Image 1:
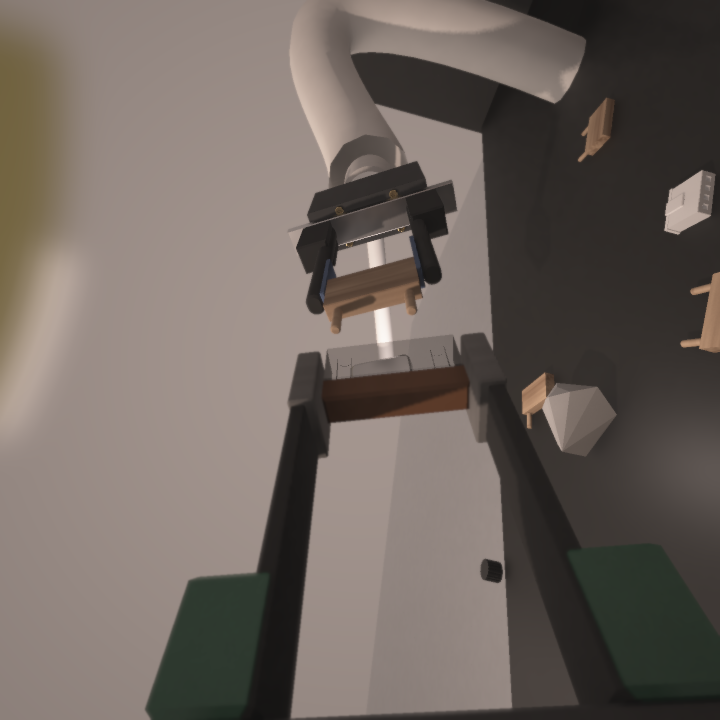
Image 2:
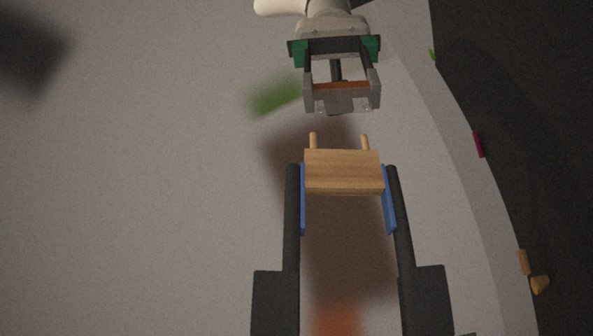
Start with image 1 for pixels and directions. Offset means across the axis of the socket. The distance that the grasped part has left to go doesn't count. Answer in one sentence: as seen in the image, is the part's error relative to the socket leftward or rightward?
Its error is leftward.
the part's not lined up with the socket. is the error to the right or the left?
to the left
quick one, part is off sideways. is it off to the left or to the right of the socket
to the left
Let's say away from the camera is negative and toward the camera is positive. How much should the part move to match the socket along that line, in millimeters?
+2 mm
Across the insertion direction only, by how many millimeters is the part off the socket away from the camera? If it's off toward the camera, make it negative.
+2 mm
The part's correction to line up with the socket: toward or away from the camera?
Toward
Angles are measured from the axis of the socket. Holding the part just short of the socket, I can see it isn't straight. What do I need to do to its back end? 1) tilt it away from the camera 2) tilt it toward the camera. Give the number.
1
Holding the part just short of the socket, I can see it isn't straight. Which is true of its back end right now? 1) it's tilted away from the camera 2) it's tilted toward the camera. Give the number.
2
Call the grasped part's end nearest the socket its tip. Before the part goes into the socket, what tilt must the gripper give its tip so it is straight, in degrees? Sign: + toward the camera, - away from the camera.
+1.7°
